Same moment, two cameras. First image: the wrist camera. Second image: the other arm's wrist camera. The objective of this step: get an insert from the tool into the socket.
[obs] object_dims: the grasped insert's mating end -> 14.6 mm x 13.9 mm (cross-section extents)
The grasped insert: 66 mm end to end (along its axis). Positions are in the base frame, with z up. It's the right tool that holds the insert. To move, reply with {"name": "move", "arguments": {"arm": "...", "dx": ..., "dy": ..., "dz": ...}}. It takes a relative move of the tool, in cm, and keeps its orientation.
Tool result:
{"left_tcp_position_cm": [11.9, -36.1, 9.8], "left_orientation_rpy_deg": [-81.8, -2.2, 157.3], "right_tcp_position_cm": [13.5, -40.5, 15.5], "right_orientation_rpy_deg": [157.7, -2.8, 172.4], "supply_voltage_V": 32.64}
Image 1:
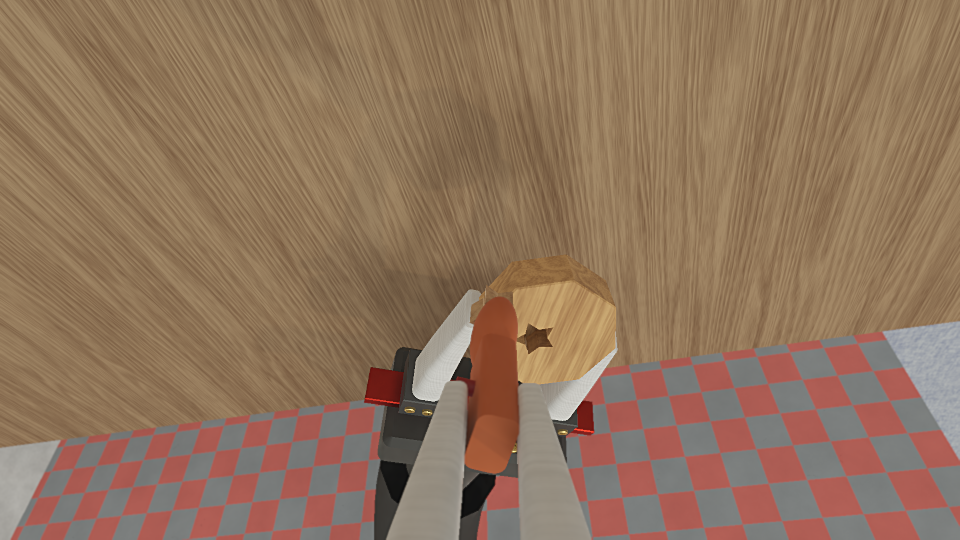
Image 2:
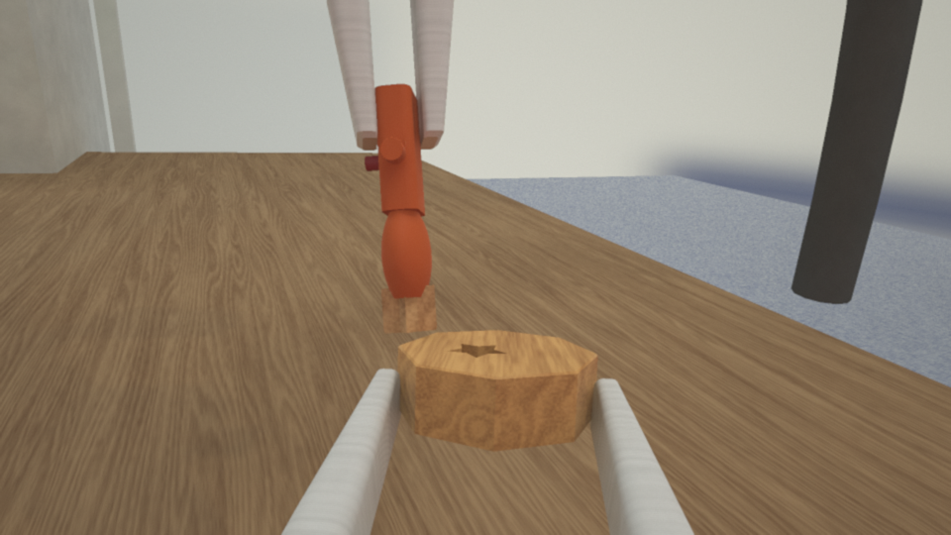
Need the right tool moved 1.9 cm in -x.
{"name": "move", "arguments": {"arm": "right", "dx": -1.9, "dy": 0.0, "dz": 0.0}}
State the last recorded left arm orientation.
[-81.8, -2.2, 157.3]
